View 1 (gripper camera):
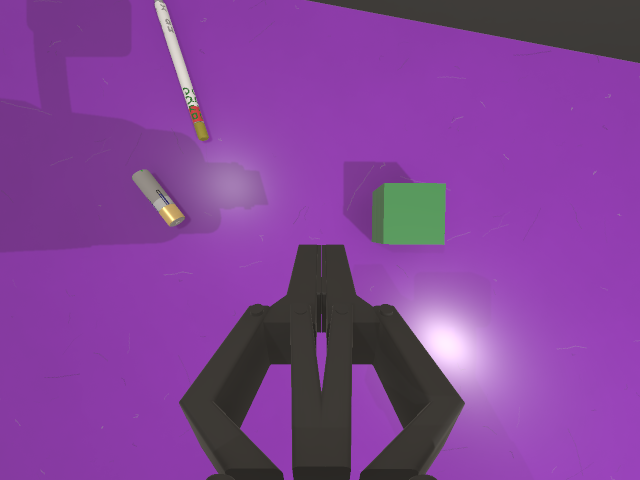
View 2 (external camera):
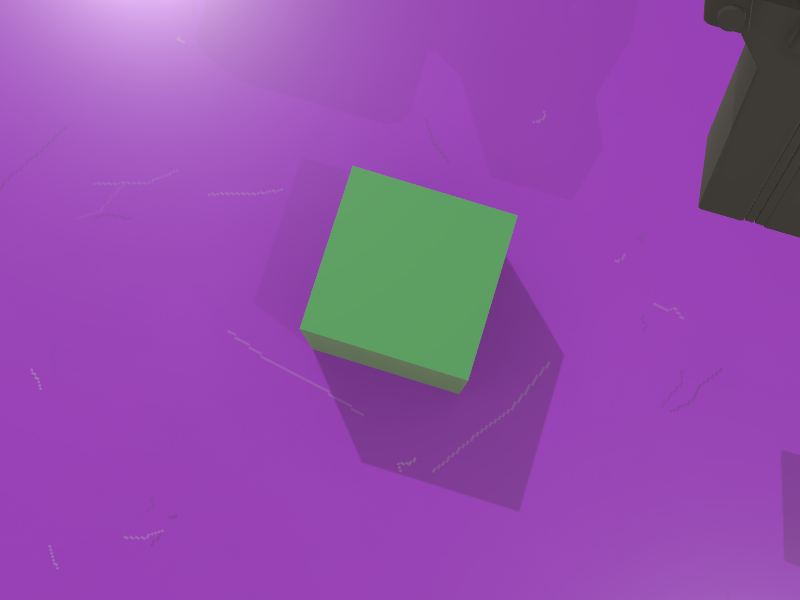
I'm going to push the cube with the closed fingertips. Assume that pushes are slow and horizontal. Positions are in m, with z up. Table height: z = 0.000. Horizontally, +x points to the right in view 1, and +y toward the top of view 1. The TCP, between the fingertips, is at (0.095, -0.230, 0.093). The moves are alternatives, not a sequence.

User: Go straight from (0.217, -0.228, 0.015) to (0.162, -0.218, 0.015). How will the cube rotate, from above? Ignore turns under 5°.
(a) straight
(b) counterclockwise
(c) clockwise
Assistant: c

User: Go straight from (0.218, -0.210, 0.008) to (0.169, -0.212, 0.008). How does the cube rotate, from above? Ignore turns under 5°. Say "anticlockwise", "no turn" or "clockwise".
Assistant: clockwise

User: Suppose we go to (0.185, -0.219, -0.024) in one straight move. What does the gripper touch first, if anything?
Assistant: The cube

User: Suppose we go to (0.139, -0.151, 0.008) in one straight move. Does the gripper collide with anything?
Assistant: Yes.

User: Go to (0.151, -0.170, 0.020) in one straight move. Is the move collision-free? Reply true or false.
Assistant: false
